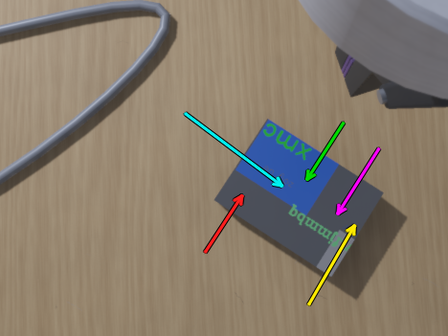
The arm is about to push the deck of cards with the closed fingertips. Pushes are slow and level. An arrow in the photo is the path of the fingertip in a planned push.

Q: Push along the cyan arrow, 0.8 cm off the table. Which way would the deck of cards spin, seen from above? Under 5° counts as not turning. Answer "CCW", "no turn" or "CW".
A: no turn
